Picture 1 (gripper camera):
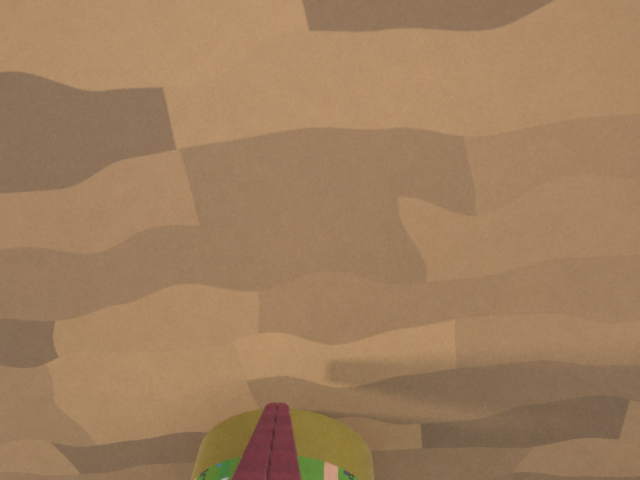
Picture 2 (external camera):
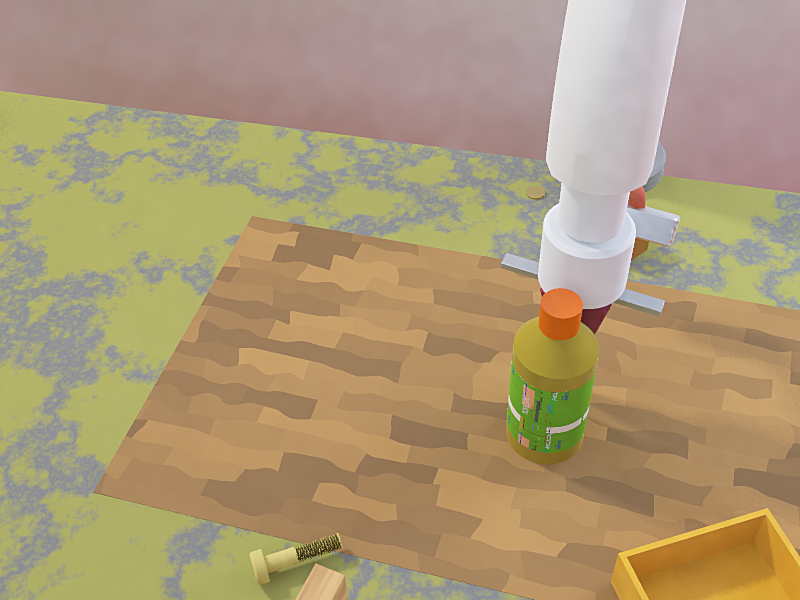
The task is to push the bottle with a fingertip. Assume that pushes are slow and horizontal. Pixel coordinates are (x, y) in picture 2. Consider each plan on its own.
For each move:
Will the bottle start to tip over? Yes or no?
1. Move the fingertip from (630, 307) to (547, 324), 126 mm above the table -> Yes
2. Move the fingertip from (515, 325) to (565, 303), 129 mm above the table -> Yes
